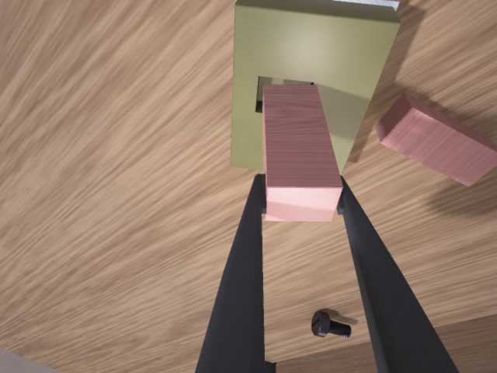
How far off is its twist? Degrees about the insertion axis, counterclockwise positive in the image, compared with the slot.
+3
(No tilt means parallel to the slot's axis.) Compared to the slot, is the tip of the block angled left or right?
Left.
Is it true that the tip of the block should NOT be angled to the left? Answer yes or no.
yes
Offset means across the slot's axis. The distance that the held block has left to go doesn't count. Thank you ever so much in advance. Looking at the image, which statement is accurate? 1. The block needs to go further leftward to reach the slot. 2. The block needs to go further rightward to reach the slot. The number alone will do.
1
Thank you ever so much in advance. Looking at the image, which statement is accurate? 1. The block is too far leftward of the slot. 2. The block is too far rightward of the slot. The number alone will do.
2
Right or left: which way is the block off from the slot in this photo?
It's off to the right.
